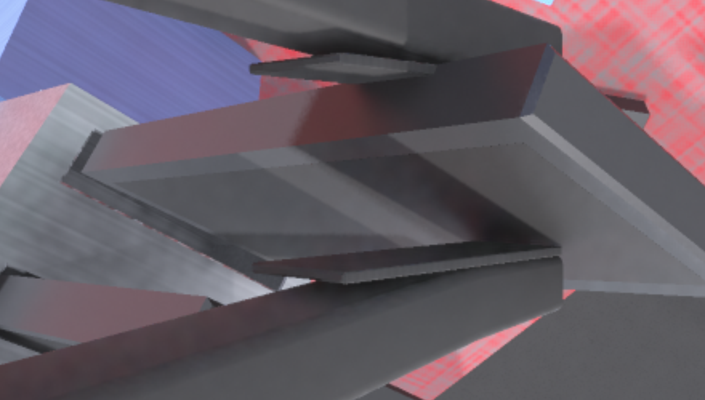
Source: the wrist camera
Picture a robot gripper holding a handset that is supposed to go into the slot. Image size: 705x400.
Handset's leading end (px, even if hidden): (207, 208)

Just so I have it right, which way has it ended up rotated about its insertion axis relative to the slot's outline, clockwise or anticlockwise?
Anticlockwise

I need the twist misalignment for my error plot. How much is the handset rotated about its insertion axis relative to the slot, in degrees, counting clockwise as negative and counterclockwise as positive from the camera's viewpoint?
2°
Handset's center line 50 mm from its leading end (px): (325, 203)

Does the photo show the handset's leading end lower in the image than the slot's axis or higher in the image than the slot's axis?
Higher

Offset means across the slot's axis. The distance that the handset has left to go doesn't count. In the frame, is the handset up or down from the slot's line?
It's up from the line in the frame.

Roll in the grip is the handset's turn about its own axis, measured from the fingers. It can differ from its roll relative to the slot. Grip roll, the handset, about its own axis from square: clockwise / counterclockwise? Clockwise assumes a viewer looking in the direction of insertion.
Clockwise
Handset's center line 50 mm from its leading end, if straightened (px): (328, 205)

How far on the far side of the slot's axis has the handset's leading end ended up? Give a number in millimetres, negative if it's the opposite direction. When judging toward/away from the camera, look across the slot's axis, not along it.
-2
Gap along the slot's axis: 11 mm
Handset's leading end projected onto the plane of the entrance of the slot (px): (186, 209)
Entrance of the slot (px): (193, 217)
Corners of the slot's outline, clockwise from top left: (94, 130), (300, 247), (278, 291), (62, 181)

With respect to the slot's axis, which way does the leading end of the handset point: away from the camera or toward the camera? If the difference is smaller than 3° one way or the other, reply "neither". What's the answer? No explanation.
neither
